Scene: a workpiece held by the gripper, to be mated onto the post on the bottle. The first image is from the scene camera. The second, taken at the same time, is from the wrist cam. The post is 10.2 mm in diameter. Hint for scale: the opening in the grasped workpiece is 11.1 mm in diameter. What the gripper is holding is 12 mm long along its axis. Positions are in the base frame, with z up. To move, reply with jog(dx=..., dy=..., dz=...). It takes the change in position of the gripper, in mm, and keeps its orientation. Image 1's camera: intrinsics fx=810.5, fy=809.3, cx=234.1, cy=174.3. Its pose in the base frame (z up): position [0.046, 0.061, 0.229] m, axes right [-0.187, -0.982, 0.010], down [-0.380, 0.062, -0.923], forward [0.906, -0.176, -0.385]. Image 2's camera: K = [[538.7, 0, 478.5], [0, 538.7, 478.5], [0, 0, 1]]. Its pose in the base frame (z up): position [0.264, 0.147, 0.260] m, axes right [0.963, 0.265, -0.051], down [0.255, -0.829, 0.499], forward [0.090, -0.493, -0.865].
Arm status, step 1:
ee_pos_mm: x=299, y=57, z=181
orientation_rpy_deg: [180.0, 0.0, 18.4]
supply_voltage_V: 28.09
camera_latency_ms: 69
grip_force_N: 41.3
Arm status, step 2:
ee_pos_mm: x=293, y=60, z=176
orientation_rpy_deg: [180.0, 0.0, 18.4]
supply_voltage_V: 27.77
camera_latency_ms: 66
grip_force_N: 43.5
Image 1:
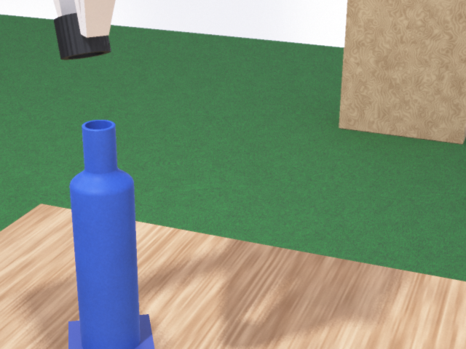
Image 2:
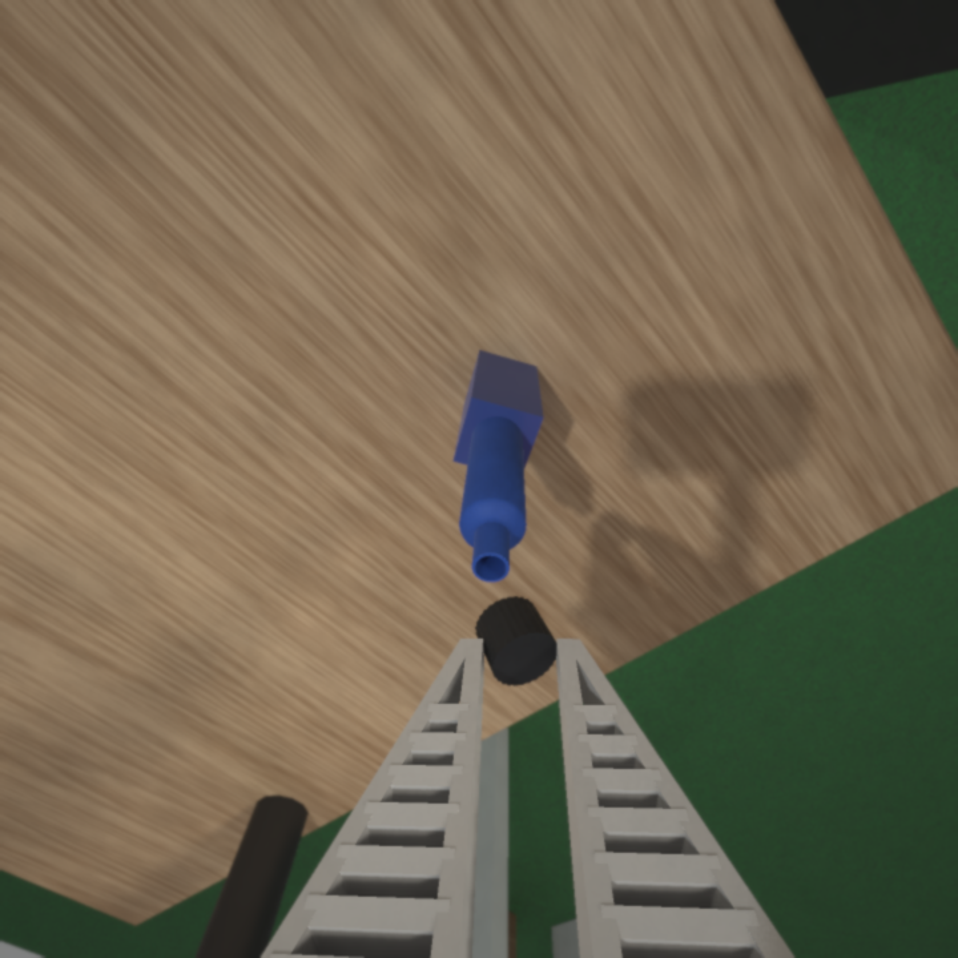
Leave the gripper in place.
jog(dx=0, dy=0, dz=0)

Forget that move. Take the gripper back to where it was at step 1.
jog(dx=6, dy=-3, dz=5)

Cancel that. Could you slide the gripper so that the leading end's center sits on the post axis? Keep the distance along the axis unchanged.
jog(dx=-4, dy=-2, dz=0)
